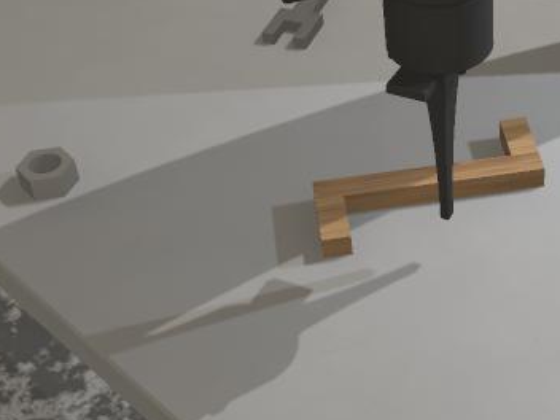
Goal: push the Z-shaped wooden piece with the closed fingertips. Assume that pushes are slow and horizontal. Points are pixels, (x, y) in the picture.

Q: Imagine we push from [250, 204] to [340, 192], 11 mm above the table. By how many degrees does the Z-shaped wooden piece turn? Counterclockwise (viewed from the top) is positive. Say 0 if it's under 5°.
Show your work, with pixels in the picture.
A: In the picture, it goes mostly right.
The center of mass is at [429, 184].
The push's line passes through the center of mass.
Pushing right, through the center of mass, slides it with almost no turn.
Answer: 0
